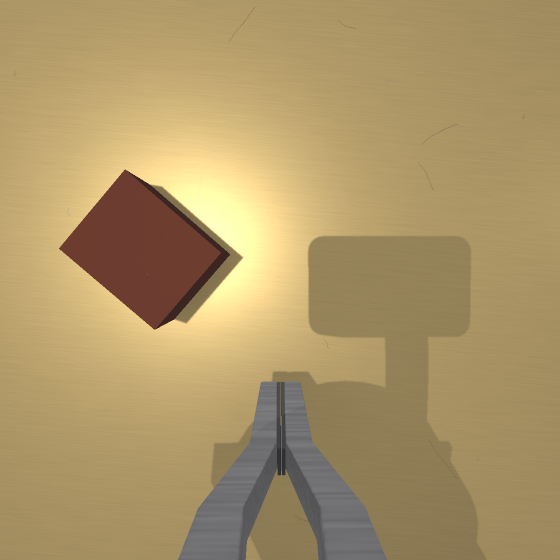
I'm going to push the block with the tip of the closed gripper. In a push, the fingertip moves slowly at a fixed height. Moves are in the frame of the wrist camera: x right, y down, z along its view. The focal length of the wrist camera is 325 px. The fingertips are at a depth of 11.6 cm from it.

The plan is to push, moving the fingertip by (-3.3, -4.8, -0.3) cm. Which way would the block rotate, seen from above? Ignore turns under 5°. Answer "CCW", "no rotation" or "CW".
CCW

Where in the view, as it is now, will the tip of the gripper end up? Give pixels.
(185, 258)

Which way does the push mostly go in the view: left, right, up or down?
up

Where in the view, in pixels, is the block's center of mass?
(152, 251)

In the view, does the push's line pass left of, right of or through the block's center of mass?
Right of it

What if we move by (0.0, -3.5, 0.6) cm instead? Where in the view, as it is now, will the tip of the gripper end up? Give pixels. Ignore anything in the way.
(280, 294)
